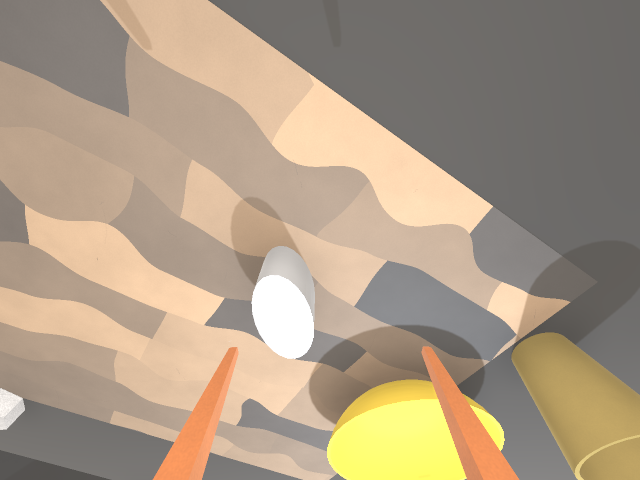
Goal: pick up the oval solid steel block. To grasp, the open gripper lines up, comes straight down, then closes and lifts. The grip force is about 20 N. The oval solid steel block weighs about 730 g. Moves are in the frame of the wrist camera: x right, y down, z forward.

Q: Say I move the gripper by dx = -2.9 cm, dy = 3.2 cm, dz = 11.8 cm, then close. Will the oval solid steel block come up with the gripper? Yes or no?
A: No

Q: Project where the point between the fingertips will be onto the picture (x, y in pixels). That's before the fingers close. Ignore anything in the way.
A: (290, 331)

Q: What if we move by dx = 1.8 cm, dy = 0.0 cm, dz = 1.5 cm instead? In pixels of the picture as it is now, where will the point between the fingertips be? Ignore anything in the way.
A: (366, 336)
